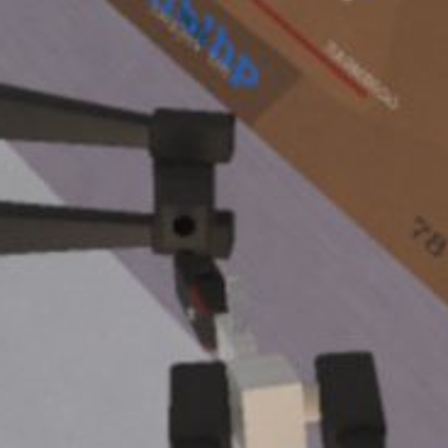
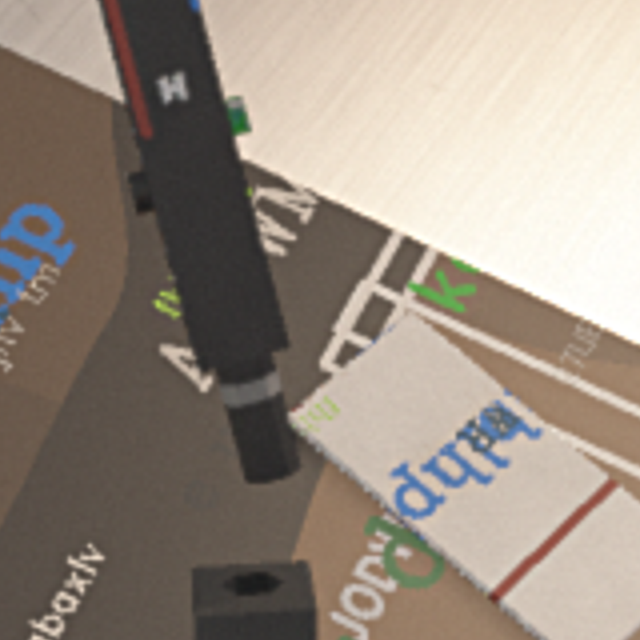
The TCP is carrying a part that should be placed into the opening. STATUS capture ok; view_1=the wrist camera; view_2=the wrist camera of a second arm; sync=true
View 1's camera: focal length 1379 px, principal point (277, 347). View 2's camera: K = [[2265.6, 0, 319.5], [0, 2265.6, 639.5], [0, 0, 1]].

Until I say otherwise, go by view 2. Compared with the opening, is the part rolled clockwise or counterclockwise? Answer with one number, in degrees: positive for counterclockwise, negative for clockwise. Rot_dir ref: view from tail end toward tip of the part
4

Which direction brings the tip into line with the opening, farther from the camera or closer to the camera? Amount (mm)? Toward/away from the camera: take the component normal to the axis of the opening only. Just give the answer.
0.0 mm

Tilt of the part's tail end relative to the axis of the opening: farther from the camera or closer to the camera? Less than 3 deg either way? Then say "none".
farther

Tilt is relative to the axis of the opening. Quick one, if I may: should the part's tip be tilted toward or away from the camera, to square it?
Away

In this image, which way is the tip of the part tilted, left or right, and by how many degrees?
Right, 12 degrees

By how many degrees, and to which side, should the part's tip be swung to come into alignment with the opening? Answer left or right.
12 degrees, left
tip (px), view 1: (184, 258)
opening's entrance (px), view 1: (184, 226)
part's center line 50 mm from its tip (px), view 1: (238, 357)
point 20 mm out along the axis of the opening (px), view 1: (184, 281)
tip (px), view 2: (274, 476)
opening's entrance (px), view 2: (252, 583)
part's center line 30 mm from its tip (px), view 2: (165, 66)
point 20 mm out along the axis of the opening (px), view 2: (239, 326)
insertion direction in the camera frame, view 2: [0.03, 0.90, 0.43]
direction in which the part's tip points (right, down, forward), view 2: [0.25, 0.92, 0.29]
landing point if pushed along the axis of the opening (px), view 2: (278, 582)
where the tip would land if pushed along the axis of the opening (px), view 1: (184, 236)

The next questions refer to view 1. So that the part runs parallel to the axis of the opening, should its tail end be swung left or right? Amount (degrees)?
left, 9 deg
